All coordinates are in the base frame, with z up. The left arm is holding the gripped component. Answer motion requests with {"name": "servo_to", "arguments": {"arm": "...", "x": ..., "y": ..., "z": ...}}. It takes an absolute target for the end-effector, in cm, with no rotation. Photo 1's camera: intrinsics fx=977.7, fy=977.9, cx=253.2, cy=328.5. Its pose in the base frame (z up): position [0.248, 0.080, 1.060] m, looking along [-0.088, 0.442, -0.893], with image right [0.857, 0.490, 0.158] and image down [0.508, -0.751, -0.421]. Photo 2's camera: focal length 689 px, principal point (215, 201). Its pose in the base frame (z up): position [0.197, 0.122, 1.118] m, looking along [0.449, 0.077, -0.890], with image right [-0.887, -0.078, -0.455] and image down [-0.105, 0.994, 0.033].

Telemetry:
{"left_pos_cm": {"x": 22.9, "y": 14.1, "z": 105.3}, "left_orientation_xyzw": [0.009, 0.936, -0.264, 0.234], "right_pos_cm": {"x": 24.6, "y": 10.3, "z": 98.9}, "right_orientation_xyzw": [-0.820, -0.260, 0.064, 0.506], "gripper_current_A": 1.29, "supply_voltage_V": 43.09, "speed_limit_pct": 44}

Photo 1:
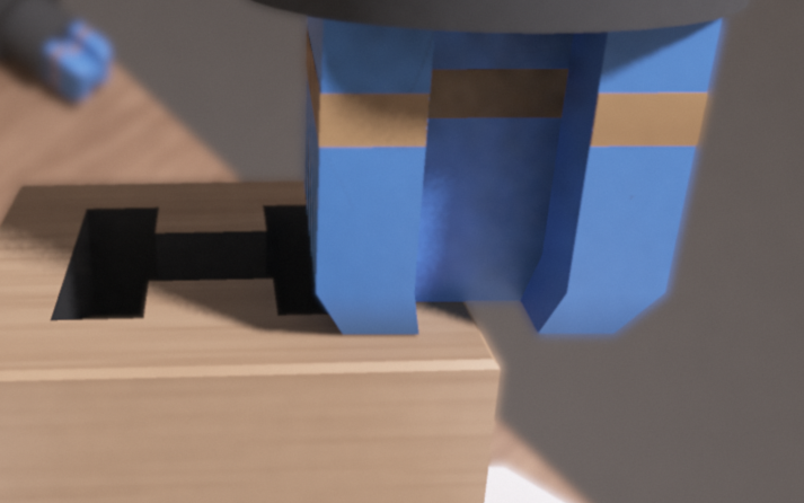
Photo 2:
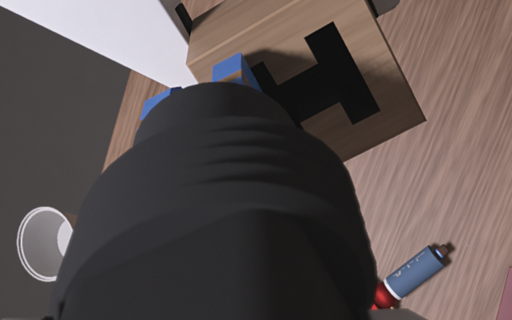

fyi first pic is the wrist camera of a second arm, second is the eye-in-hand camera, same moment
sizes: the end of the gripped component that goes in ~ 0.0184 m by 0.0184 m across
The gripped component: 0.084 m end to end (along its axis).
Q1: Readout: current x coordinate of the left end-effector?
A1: 22.9
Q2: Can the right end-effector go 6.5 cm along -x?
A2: {"name": "servo_to", "arguments": {"arm": "right", "x": 18.1, "y": 10.3, "z": 98.9}}
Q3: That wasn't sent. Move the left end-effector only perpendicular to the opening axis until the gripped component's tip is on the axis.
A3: {"name": "servo_to", "arguments": {"arm": "left", "x": 21.4, "y": 13.7, "z": 104.8}}
